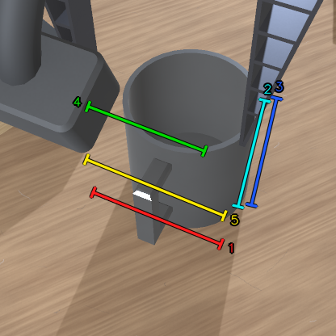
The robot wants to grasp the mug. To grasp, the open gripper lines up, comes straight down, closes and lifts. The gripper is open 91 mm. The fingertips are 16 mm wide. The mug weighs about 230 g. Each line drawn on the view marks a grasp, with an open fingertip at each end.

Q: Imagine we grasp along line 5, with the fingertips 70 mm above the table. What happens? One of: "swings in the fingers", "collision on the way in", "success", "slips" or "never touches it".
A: success
